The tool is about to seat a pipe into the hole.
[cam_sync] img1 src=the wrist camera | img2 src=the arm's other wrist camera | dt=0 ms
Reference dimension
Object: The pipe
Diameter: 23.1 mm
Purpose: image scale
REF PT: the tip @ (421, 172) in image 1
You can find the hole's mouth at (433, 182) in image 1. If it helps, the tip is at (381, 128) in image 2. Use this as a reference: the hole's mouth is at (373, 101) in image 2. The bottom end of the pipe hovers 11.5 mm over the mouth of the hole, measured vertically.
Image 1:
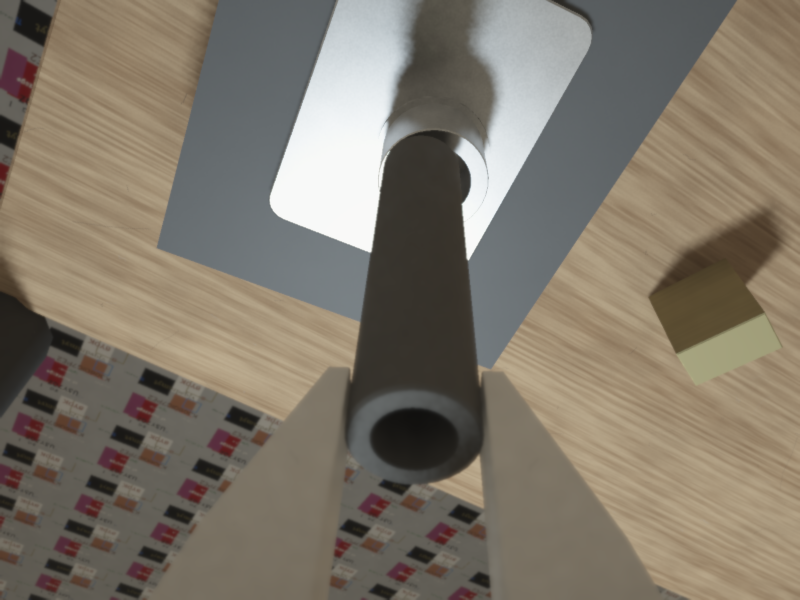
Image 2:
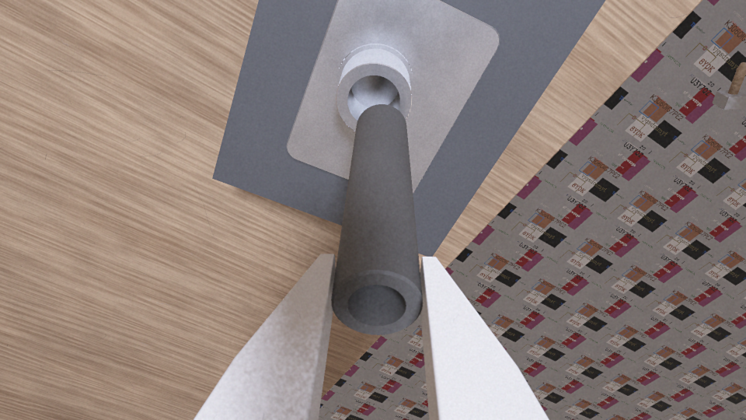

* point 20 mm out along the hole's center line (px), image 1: (433, 210)
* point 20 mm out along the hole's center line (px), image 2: (372, 118)
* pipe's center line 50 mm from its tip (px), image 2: (380, 184)
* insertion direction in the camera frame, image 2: [0.03, -0.56, 0.83]
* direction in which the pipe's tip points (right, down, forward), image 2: [0.03, -0.56, 0.83]
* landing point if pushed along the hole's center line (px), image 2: (381, 118)
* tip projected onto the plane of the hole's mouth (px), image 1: (421, 158)
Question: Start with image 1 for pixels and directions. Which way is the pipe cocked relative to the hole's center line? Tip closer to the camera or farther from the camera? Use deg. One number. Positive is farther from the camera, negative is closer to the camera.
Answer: 0
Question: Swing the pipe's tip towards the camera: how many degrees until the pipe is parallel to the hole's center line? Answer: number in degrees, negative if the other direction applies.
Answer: 0
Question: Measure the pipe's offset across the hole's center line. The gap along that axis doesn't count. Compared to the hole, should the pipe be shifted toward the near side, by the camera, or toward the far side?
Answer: Toward the far side, 8 mm.
